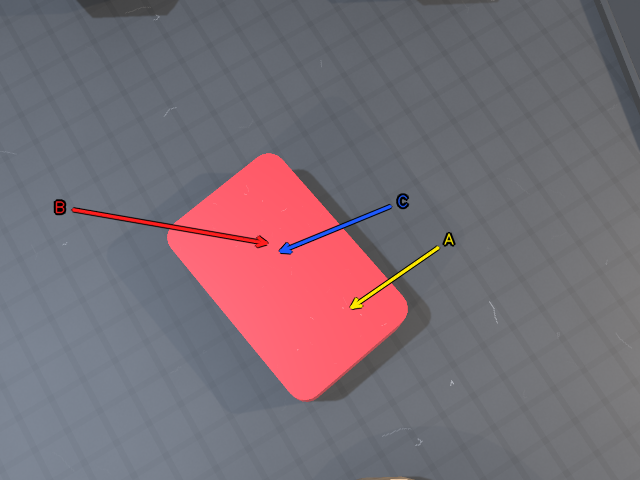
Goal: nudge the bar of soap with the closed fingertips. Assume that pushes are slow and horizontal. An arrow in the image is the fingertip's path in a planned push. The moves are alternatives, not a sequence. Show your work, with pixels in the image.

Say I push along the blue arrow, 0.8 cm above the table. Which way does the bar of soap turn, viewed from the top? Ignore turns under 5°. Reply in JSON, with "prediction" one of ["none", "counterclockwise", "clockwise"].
Center of mass: (287, 278)
Path: (390, 206) to (281, 251)
Looking along the push, its line passes 1.1 cm right of the center of mass.
Pushing on the right turns it counterclockwise.
Answer: {"prediction": "counterclockwise"}

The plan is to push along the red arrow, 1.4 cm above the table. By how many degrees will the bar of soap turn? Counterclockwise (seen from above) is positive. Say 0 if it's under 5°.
Center of mass: (287, 278)
Path: (73, 209) to (265, 243)
Looking along the push, its line passes 1.1 cm left of the center of mass.
Pushing on the left turns it clockwise.
Answer: -14
